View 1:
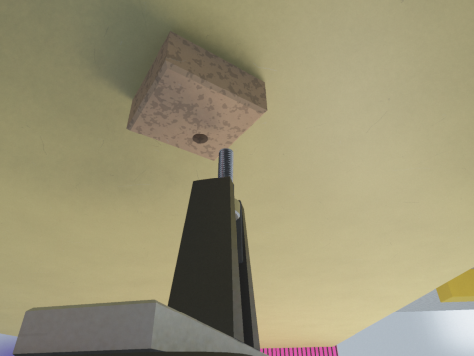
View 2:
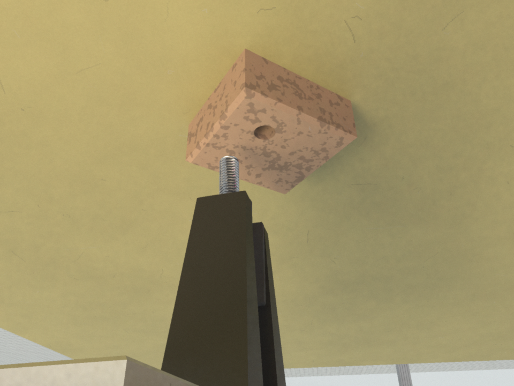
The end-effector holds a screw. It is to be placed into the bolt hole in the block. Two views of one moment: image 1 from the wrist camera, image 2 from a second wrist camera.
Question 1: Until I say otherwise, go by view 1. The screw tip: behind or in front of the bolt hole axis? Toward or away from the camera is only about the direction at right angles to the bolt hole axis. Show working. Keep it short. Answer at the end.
View 1: tip at [226, 152], bolt hole at [200, 138]
View 2: tip at [229, 160], bolt hole at [264, 132]
Let g be the gap along the axis, d the offset away from view 1's camera, and s the offset to the right in view 1
s ≈ 10.9 mm
In view 1 it looks 4.6 mm out along the axis: 0.78 g + 0.63 d - 0.03 s = 4.6
In view 2 it looks 8.1 mm out along the axis: 0.76 g - 0.64 d - 0.06 s = 8.1
Solving: g = 8.9 mm, d = -3.2 mm
=> In front
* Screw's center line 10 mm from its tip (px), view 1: [225, 173]
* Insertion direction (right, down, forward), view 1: [-0.02, -0.85, 0.53]
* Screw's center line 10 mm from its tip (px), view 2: [229, 188]
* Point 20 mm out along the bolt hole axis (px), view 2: [266, 186]
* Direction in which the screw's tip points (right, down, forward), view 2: [-0.04, -0.84, 0.54]
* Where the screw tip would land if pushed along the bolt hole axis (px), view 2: [229, 138]
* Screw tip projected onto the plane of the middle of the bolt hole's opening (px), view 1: [226, 135]
